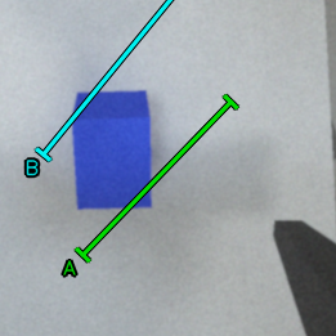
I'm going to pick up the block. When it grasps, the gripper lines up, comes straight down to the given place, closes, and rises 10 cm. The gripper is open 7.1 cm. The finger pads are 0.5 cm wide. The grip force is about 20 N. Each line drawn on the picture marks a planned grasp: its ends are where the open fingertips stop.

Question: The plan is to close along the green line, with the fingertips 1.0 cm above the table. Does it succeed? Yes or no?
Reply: No
